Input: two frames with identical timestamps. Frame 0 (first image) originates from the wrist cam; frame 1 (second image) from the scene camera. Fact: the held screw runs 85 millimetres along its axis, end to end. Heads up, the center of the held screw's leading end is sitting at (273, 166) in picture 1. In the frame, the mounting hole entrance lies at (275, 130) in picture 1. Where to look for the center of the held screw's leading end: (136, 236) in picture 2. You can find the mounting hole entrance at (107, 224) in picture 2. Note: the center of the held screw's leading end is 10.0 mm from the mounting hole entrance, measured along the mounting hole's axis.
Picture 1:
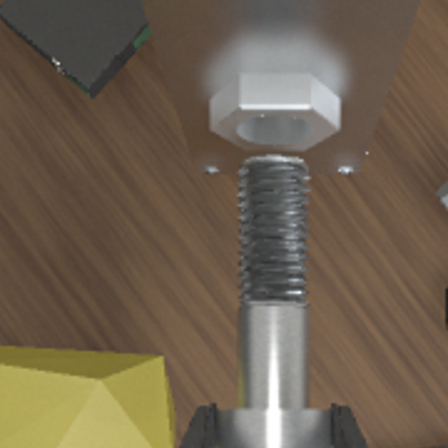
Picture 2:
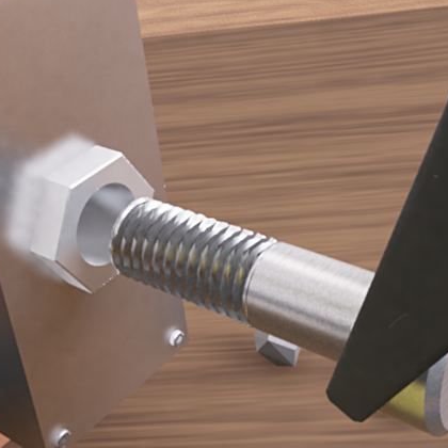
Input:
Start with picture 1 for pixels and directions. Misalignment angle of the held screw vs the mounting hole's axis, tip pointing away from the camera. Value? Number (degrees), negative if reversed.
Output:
0
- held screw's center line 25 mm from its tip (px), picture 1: (273, 256)
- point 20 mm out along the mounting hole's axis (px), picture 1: (275, 202)
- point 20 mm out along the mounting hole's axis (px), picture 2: (169, 247)
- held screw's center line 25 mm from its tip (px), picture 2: (218, 266)
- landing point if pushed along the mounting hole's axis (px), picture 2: (106, 224)
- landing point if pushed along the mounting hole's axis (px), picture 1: (273, 130)
